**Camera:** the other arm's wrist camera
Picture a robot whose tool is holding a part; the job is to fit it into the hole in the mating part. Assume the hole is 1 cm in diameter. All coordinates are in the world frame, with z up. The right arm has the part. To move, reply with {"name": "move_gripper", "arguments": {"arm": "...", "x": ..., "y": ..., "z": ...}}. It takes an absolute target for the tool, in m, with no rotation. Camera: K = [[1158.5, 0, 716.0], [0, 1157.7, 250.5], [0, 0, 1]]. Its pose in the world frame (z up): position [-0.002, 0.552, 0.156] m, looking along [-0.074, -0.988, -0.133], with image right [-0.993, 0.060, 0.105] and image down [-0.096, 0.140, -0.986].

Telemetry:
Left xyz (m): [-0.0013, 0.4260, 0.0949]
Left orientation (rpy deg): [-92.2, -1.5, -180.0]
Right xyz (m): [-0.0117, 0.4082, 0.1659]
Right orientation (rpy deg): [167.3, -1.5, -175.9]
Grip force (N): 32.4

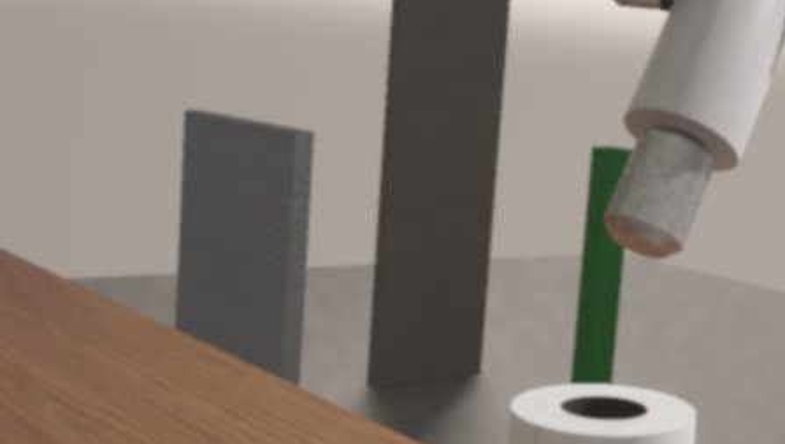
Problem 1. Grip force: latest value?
32.4 N

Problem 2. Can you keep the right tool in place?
{"name": "move_gripper", "arguments": {"arm": "right", "x": -0.0117, "y": 0.4082, "z": 0.1659}}

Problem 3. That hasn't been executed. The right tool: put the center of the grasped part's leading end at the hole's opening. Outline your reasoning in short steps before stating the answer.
Now at [-0.0117, 0.4082, 0.1659]
Move by [0.0021, 0.0044, -0.0183]
x: -0.0117 + 0.0021 = -0.0096
y: 0.4082 + 0.0044 = 0.4126
z: 0.1659 - 0.0183 = 0.1476
Final answer: {"name": "move_gripper", "arguments": {"arm": "right", "x": -0.0096, "y": 0.4126, "z": 0.1476}}
